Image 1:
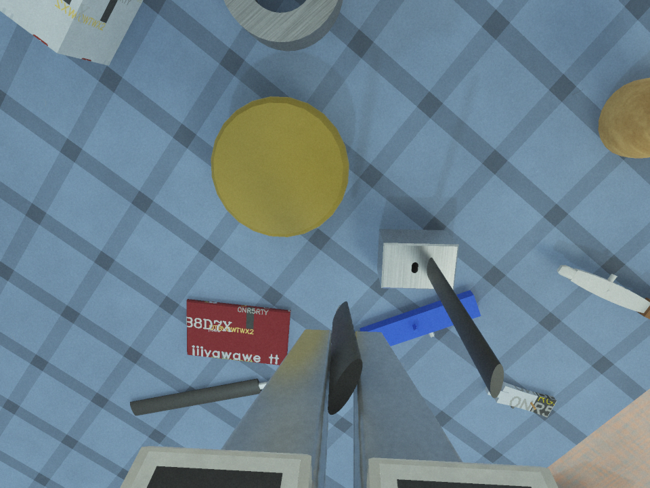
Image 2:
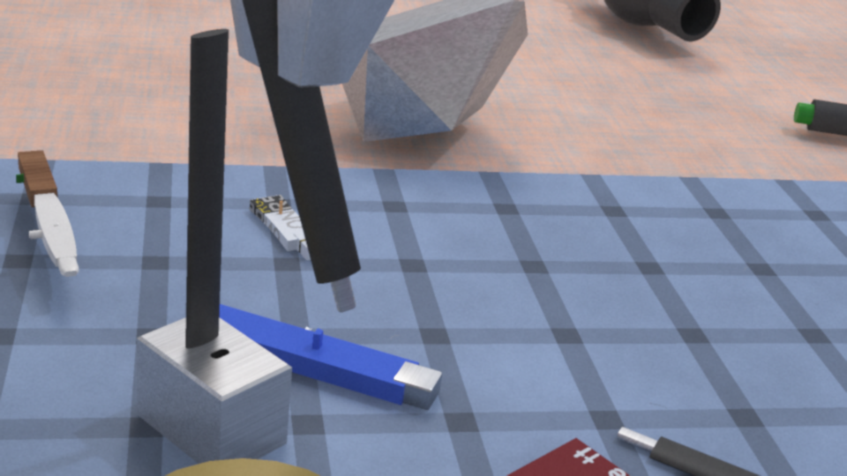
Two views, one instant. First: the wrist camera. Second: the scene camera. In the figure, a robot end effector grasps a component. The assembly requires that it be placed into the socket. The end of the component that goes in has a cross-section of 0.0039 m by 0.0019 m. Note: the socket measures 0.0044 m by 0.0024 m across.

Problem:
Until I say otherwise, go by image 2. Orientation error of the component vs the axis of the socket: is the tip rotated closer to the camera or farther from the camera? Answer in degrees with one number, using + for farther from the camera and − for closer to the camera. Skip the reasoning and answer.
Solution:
12.7
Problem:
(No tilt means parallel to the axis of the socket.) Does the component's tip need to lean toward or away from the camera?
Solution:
It needs to lean toward the camera.
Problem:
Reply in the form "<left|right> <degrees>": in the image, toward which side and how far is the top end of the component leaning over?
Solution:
left 14.4
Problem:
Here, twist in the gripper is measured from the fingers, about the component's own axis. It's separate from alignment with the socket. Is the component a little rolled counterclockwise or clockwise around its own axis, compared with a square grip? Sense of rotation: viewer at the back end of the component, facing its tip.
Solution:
clockwise
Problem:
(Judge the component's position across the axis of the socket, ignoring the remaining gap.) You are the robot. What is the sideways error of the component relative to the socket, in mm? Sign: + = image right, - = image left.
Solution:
+25.0 mm
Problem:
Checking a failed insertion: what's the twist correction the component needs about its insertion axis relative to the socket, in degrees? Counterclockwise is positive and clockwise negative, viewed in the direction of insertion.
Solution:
28.0°
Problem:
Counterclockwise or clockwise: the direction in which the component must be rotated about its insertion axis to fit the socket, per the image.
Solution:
counterclockwise
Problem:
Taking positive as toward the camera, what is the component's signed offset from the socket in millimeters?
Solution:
+16.2 mm
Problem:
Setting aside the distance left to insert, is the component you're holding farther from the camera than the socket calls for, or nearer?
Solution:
Nearer
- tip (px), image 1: [339, 309]
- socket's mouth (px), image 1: [414, 267]
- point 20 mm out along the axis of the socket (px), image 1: [424, 288]
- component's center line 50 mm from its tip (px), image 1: [342, 341]
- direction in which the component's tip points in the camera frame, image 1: [0.03, 0.03, 1.00]
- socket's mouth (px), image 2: [219, 353]
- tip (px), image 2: [346, 307]
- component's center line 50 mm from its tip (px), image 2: [295, 98]
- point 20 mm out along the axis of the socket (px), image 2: [222, 273]
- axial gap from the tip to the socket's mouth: 23.7 mm
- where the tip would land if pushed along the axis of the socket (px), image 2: [337, 405]
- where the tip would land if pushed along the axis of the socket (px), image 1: [340, 282]
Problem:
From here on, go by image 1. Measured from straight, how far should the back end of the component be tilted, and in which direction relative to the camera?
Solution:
18.4°, away from the camera
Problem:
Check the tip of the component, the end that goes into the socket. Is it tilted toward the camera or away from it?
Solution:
Away from it
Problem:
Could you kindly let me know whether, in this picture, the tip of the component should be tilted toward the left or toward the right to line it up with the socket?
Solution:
The tip should be tilted toward the right.
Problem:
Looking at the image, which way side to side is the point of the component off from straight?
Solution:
Left
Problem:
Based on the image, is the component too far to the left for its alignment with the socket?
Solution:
Yes
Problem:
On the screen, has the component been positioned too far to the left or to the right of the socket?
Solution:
It has been positioned too far to the left.
